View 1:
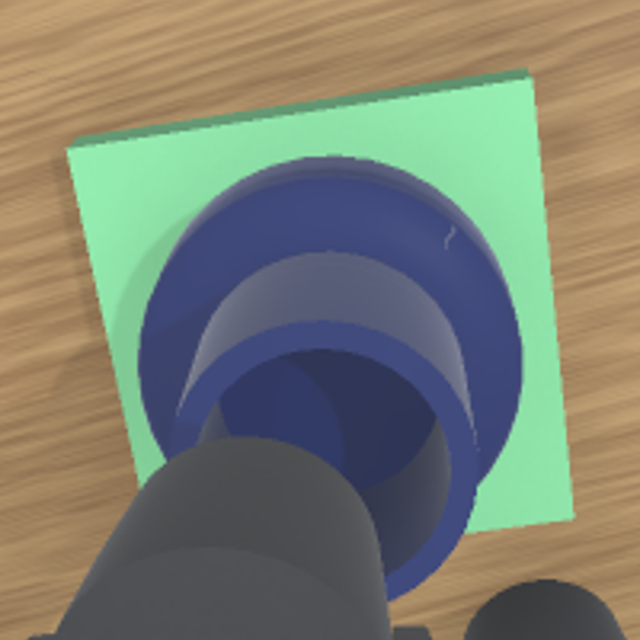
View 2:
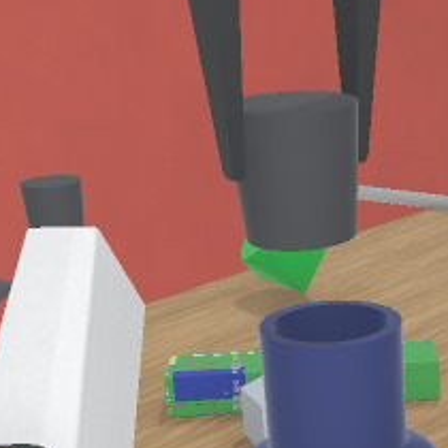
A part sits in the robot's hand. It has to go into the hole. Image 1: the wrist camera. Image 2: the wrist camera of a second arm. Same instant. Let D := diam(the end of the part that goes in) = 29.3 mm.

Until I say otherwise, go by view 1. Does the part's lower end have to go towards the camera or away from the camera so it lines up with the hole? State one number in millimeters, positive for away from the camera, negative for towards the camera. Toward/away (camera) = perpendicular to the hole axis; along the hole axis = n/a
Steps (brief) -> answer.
View 1: leading end at (250, 559), hole at (322, 474)
View 2: leading end at (301, 234), hole at (330, 322)
Let g be the gap along the axis, d the offset away from view 1's camera, and s the offset to the right in view 1
s ≈ -6.7 mm
In view 1 it looks 9.3 mm out along the axis: 0.35 g + 0.94 d + 0.05 s = 9.3
In view 2 it looks 21.7 mm out along the axis: 0.95 g - 0.3 d + 0.13 s = 21.7
Solving: g = 24.2 mm, d = 1.3 mm
Answer: -1.3
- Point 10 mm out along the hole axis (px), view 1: (320, 505)
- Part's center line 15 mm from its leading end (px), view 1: (236, 624)
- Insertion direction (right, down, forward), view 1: [0.01, -0.45, 0.89]
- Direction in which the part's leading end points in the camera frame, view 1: [0.03, -0.47, 0.88]
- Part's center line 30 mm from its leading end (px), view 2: (292, 111)
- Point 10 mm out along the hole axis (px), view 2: (328, 284)
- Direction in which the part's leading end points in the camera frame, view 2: [0.02, 0.93, 0.37]
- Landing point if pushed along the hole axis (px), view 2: (308, 328)
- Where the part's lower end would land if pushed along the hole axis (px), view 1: (264, 477)
